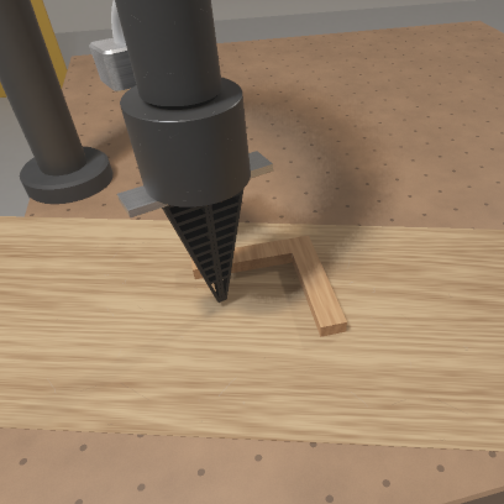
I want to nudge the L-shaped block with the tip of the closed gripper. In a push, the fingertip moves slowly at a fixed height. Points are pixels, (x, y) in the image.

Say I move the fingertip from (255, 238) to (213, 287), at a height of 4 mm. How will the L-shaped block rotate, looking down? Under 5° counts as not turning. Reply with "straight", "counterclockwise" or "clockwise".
counterclockwise
